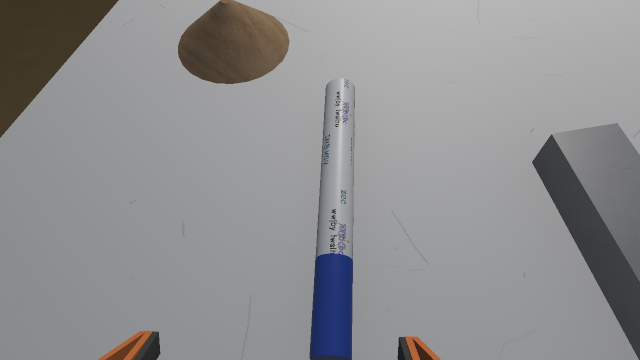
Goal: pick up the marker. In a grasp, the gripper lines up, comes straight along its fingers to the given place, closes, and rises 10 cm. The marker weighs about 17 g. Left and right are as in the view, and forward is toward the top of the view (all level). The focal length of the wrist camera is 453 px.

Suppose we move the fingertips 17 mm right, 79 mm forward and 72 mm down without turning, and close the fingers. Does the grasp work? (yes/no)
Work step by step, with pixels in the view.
Open fingertips: (275, 200) and (395, 202)
Their height above the table: 10 mm
Way in: clear.
The fingers overlap it by 12 mm from their tips.
Width at the pads: 15 mm
Once gripped, the pads press on it head-on.
Weight: about 17 g
Center of mass: (336, 200)
The pads can hold that.
Answer: yes
